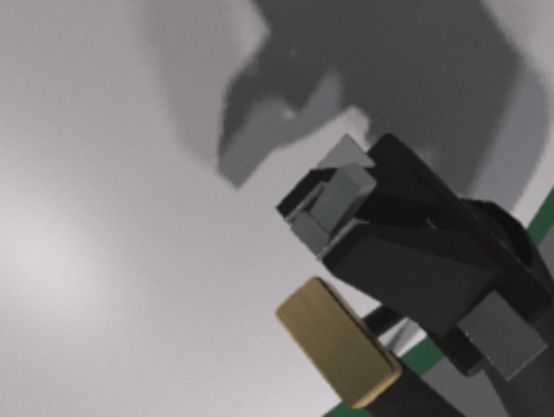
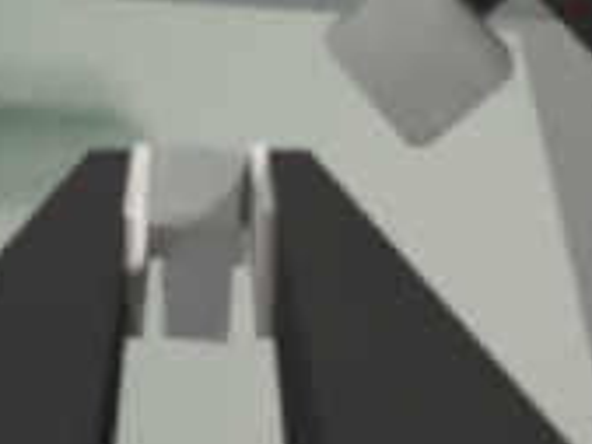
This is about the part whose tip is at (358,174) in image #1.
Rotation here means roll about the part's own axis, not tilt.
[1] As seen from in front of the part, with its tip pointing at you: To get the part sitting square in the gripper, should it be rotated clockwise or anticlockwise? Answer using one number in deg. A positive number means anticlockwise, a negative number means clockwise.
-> -6

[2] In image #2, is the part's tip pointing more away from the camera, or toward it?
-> away
